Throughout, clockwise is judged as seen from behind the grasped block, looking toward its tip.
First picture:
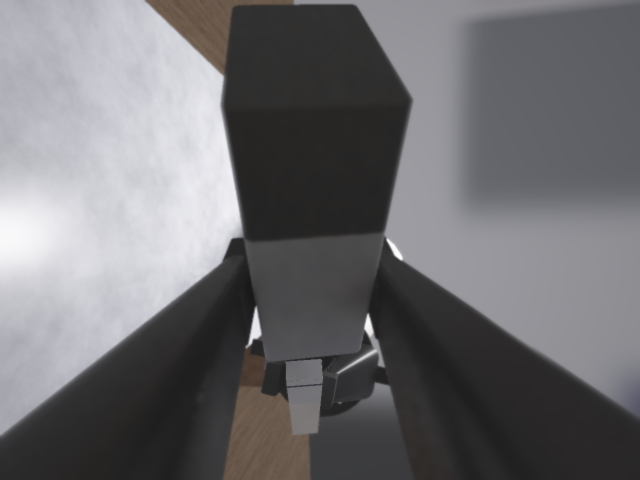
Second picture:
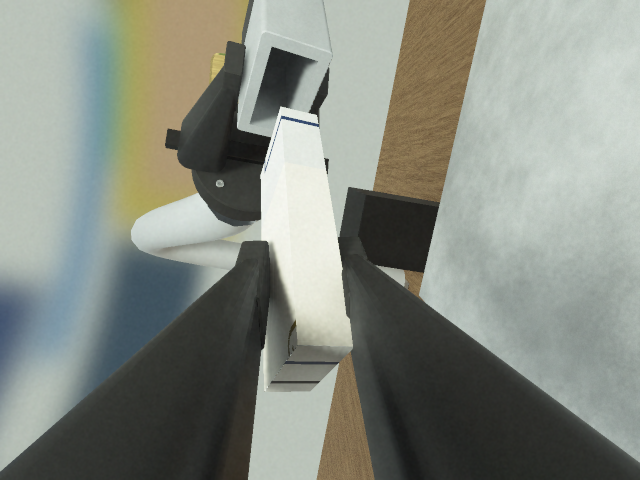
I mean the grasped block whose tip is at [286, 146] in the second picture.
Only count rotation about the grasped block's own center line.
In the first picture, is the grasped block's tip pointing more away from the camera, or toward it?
toward
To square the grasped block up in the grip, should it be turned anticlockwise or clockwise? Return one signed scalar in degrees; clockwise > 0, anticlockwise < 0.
-18.2
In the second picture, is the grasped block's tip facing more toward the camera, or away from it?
away
